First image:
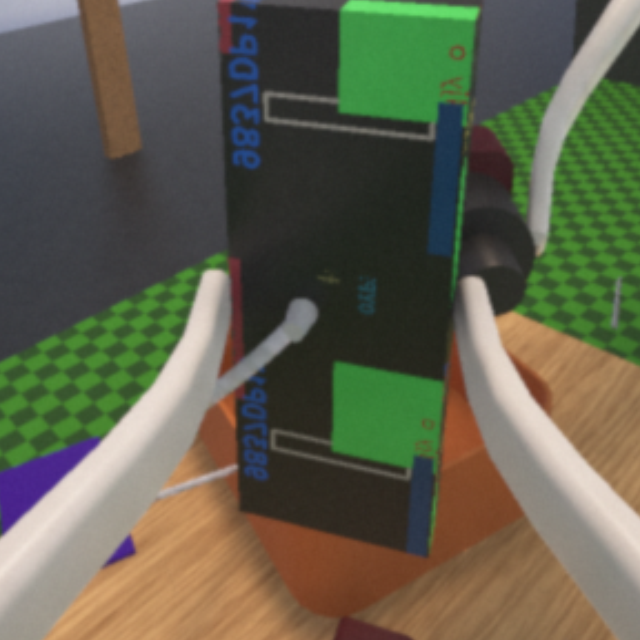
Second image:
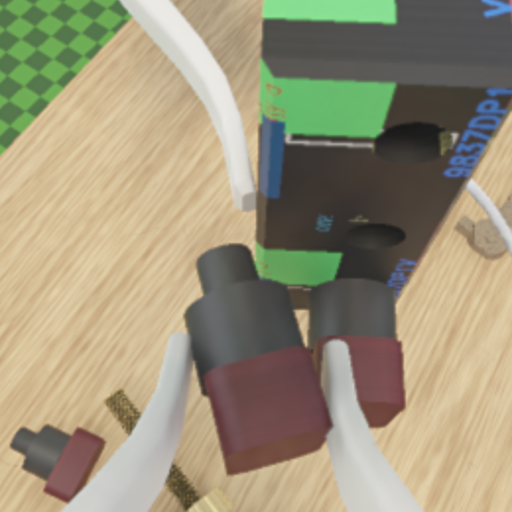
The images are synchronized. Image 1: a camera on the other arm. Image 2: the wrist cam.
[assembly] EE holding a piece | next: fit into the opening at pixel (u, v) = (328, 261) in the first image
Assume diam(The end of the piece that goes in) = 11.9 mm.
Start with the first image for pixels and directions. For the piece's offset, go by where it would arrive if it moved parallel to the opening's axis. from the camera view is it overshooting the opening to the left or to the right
to the right

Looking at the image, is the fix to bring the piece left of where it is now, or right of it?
The fix is to bring it left.

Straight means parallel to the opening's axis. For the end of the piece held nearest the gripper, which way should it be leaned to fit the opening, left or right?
right

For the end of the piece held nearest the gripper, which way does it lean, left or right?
left
